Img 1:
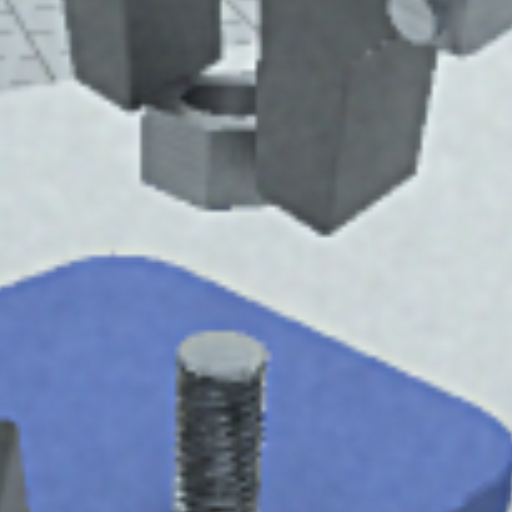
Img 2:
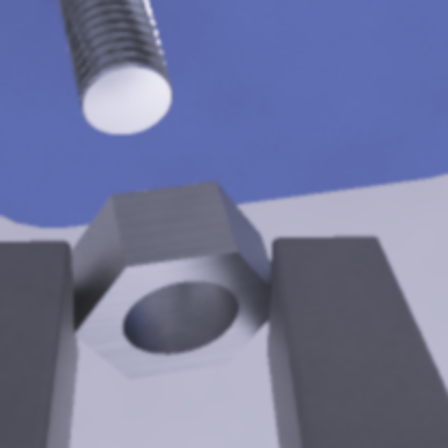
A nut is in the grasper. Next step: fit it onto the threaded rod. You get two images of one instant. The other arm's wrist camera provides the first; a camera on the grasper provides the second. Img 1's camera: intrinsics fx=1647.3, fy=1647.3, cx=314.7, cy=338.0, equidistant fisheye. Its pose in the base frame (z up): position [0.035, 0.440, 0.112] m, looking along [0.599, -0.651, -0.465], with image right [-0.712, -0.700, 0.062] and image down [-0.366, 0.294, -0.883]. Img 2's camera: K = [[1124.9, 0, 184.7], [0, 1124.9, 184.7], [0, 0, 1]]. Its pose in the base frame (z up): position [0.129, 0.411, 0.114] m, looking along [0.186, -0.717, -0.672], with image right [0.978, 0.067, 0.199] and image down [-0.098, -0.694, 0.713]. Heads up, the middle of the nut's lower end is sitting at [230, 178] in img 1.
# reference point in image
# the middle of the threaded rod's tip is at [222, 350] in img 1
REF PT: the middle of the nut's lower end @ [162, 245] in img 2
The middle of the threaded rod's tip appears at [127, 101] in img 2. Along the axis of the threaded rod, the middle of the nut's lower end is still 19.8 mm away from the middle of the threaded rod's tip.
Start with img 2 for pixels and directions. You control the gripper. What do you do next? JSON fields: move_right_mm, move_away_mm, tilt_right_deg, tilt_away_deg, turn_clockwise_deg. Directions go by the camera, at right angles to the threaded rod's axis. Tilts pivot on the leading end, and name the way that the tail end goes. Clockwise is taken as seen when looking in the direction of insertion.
{"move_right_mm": 0.0, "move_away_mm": 0.0, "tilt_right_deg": 0, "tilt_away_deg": 0, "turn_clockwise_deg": 0}
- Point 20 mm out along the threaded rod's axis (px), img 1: [229, 176]
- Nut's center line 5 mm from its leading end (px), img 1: [231, 131]
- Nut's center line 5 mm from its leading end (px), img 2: [173, 287]
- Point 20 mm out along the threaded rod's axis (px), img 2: [163, 246]
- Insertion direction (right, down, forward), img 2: [-0.20, -0.71, 0.67]
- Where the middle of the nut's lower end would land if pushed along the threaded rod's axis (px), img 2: [127, 102]
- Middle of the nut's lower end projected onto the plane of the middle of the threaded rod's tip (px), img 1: [222, 350]
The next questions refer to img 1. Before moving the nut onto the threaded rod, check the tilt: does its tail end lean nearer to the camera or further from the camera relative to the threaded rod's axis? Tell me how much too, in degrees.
0°
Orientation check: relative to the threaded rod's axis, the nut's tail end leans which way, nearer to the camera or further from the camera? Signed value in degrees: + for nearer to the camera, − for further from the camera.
0
